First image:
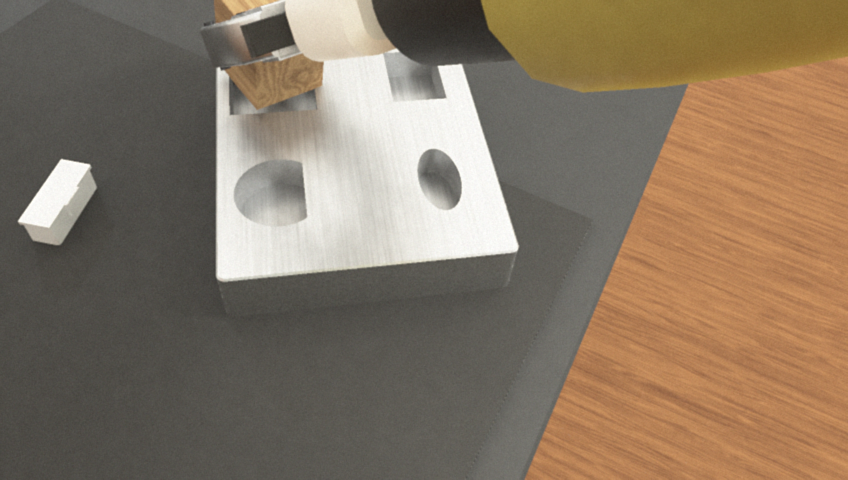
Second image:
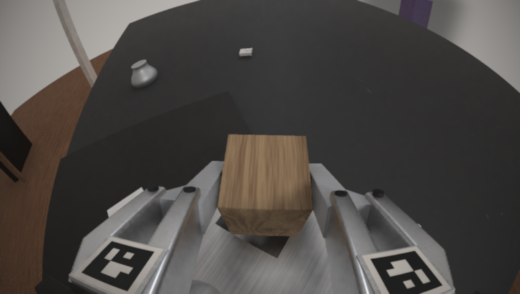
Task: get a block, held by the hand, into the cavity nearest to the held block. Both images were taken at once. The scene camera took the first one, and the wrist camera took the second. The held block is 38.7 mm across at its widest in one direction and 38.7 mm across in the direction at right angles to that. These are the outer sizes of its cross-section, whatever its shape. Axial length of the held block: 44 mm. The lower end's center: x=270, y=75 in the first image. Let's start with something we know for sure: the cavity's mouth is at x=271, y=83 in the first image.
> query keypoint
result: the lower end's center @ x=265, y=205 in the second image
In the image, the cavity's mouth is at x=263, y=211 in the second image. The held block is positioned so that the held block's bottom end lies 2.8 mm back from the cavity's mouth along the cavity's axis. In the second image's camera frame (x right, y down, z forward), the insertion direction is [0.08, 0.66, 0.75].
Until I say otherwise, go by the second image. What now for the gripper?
Tilt the block's back end 3.1° left and 4.6° away from the camera, pivoting on its lower end. Roll it 28.1° clockwise, as seen from its back end. Shift the block 2.0 mm left and 2.8 mm towards the camera. Then guide it straight in.
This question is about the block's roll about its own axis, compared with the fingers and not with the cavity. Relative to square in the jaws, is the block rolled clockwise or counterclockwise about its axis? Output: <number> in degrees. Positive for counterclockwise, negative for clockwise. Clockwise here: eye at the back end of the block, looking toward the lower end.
0.0
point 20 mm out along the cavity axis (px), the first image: x=267, y=52
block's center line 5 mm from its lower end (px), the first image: x=270, y=67
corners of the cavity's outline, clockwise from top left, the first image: x=228, y=59, x=310, y=54, x=317, y=109, x=229, y=115
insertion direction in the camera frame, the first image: [-0.06, 0.61, 0.79]
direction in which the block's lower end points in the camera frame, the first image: [-0.16, 0.59, 0.79]
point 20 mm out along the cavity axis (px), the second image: x=260, y=197
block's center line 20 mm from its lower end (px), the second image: x=265, y=191
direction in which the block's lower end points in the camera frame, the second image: [0.02, 0.60, 0.80]
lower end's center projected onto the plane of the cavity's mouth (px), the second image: x=265, y=207
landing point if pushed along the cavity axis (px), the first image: x=271, y=79
